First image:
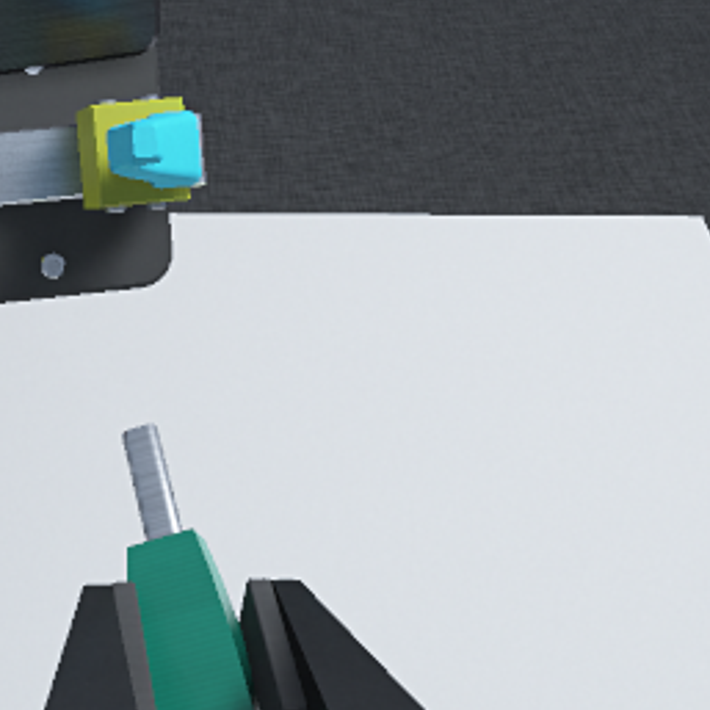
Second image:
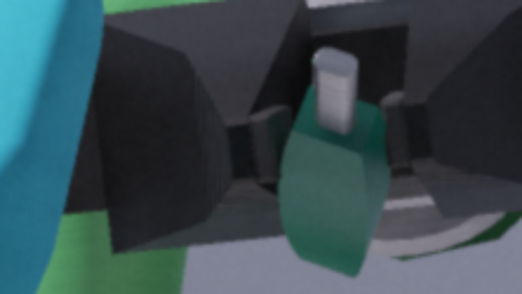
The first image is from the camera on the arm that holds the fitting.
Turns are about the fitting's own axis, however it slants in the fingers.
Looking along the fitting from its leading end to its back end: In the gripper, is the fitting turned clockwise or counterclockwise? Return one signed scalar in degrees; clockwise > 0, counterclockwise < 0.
24

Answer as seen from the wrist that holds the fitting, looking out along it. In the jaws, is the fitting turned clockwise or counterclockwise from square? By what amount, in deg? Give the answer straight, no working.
24° counterclockwise

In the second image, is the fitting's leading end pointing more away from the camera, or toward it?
Toward

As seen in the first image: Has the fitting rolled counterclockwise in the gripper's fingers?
Yes
